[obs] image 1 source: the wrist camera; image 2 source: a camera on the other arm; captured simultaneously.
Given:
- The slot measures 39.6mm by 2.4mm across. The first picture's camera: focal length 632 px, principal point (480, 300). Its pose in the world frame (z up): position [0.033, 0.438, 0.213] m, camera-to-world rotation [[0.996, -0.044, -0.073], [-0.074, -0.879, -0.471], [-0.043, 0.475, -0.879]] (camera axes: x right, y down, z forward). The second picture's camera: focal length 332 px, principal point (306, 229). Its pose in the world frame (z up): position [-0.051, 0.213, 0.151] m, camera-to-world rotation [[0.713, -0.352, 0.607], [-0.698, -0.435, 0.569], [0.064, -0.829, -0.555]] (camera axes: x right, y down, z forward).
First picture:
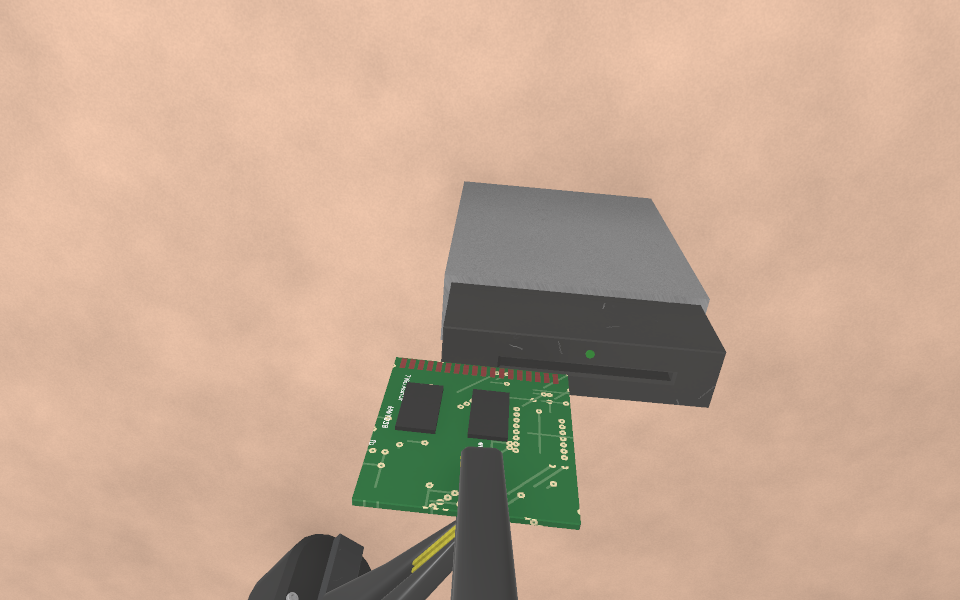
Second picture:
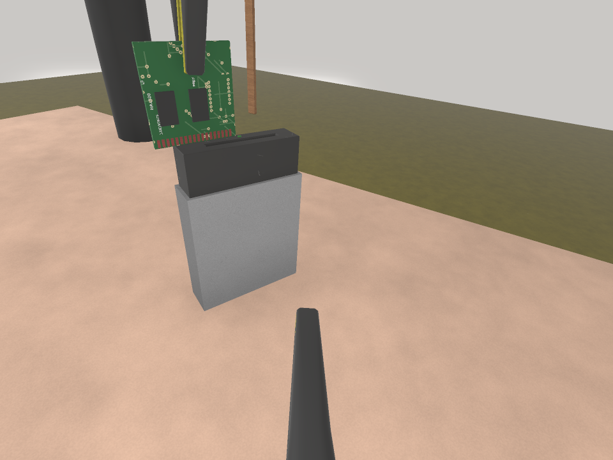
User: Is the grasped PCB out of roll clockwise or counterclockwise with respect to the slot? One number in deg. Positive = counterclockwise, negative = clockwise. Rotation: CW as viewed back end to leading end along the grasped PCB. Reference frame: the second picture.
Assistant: 0
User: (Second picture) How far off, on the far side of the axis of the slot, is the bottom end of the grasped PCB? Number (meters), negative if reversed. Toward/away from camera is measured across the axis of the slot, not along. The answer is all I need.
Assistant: -0.0094
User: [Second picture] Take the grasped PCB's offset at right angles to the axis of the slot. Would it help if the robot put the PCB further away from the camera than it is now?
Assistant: Yes
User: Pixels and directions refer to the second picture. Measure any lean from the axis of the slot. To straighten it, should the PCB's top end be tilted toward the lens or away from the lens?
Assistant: Away from the lens, 2 degrees.
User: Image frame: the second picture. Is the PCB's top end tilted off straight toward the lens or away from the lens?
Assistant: Toward the lens, 2 degrees.
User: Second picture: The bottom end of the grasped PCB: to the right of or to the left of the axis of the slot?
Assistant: Left
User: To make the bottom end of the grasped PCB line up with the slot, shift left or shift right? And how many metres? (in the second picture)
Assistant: 0.0222 m right
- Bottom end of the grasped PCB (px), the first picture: (481, 368)
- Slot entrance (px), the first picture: (586, 370)
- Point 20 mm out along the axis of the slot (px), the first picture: (597, 427)
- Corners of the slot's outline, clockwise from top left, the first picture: (501, 358), (673, 374), (671, 382), (500, 367)
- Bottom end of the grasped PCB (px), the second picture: (197, 141)
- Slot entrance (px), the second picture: (243, 139)
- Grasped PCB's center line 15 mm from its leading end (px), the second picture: (193, 109)
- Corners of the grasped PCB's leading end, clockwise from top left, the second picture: (154, 148), (234, 135), (235, 136), (155, 149)
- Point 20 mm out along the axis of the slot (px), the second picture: (241, 98)
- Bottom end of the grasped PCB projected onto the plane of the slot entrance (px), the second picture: (197, 146)
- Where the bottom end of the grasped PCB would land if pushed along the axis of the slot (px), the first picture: (481, 362)
